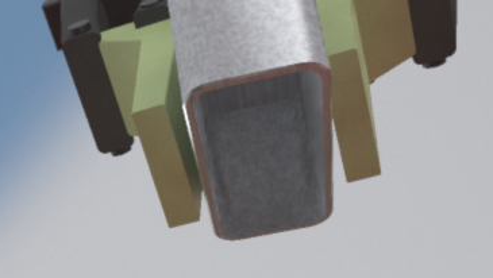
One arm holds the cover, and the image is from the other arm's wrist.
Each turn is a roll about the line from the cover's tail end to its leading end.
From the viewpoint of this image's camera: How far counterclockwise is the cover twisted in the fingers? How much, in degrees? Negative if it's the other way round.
-6.9
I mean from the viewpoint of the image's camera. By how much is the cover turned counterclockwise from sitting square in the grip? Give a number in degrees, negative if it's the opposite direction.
-6.9
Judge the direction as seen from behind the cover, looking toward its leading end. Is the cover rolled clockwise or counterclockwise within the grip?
Counterclockwise
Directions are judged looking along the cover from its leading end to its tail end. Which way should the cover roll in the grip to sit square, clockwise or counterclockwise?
Counterclockwise
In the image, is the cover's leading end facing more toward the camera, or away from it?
Toward
